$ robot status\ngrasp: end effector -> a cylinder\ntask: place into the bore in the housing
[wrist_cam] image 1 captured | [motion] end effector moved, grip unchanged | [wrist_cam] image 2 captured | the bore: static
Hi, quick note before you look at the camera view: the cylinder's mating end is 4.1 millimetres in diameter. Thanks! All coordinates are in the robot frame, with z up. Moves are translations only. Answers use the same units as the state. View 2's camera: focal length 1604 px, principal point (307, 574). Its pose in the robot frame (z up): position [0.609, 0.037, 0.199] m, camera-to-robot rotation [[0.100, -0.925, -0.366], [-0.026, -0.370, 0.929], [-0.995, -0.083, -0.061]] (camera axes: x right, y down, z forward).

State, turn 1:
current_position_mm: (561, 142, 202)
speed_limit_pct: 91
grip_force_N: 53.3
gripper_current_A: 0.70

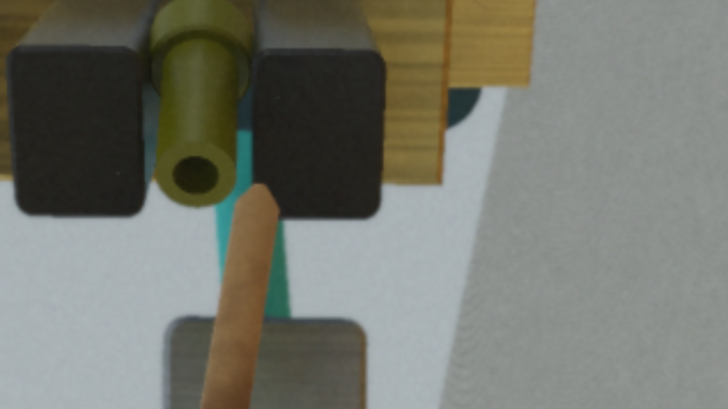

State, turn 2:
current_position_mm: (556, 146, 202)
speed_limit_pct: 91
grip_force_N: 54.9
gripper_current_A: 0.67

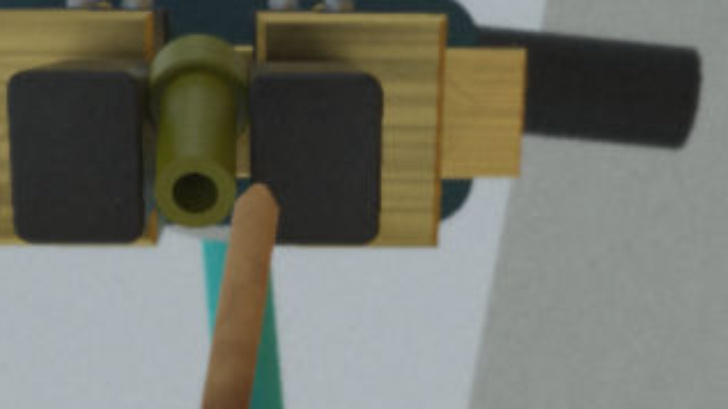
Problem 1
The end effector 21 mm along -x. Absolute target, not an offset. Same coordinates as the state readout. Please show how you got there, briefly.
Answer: Now at (556, 146, 202)
Move by (-21, 0, 0)
x: 556 - 21 = 535
y: 146 + 0 = 146
z: 202 + 0 = 202
Final answer: (535, 146, 202)

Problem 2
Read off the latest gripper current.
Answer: 0.67 A
